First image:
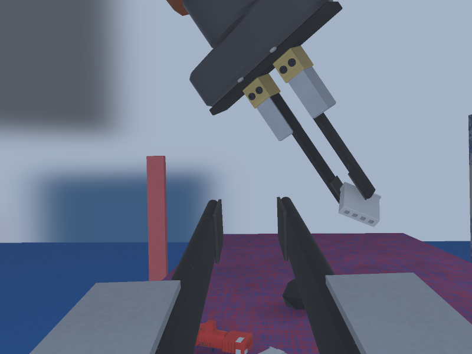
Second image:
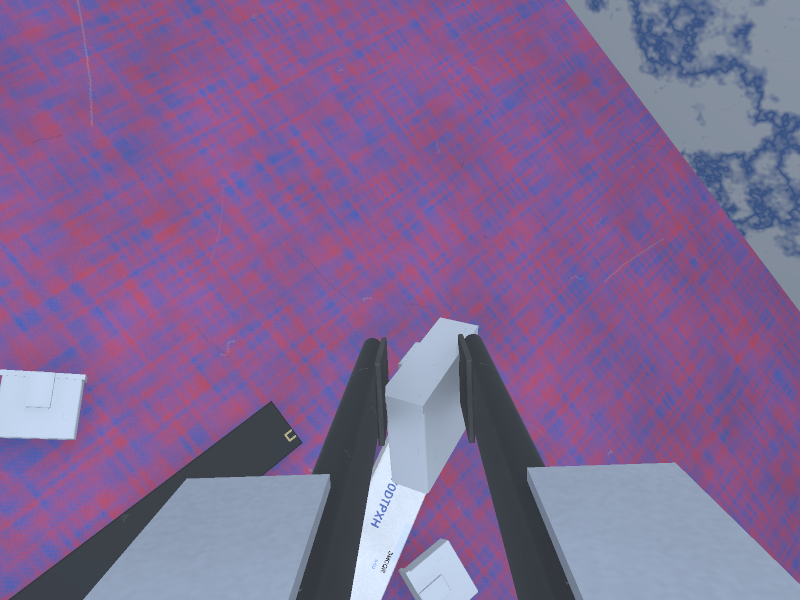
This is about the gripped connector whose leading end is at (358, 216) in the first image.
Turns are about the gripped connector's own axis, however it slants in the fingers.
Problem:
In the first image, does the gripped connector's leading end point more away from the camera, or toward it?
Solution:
toward
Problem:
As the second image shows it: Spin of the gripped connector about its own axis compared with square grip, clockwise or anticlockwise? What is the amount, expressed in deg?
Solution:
clockwise, 26.3 deg
